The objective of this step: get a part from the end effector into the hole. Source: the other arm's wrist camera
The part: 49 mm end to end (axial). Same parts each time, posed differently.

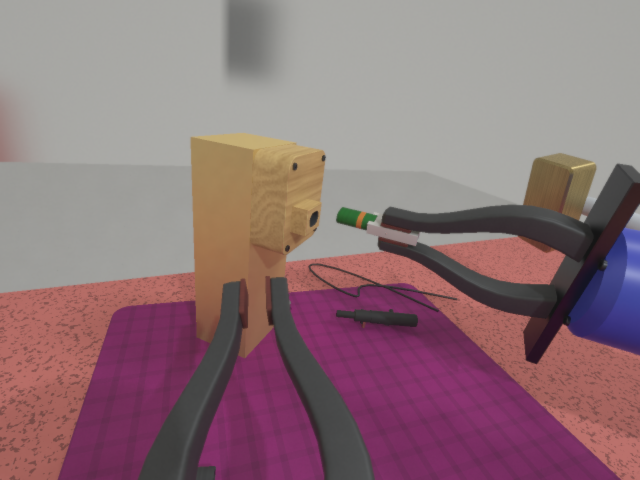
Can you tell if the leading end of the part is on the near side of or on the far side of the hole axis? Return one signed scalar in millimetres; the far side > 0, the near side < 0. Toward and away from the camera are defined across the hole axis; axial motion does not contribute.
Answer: 7.3
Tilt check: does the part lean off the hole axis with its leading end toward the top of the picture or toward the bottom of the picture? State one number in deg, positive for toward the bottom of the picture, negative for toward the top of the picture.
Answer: 0.0
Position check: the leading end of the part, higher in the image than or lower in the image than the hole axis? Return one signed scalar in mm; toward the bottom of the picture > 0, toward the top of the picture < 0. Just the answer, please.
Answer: -6.3
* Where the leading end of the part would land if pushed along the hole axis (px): (320,209)

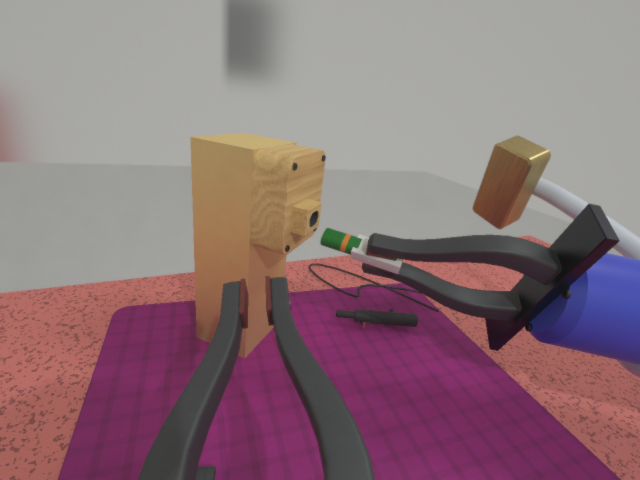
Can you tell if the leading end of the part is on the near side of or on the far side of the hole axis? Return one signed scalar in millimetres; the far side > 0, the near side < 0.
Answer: 2.4
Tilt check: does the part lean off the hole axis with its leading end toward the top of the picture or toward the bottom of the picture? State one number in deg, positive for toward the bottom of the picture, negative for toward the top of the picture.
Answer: -2.7
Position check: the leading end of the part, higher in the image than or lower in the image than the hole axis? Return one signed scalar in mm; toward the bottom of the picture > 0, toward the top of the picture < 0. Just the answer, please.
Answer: 8.5
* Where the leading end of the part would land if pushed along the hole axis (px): (311,232)

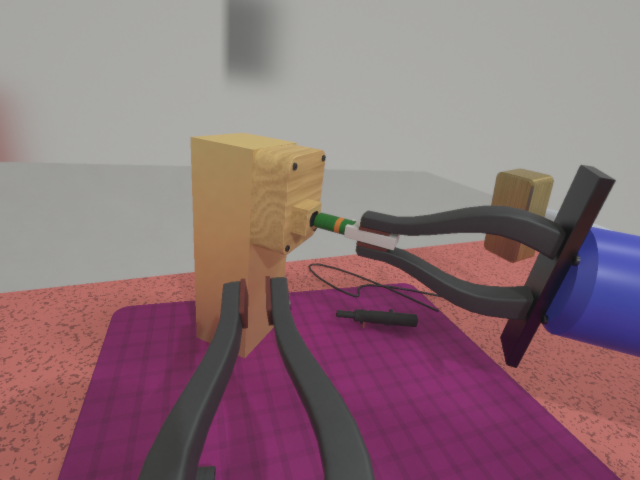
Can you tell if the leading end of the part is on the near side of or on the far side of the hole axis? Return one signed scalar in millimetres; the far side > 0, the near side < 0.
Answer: -0.1
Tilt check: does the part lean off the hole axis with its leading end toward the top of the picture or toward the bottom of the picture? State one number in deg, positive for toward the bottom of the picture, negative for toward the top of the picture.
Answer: -0.1
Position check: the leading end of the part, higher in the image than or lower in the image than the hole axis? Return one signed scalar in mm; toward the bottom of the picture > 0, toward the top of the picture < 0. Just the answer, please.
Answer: -0.1
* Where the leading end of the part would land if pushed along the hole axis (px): (314,218)
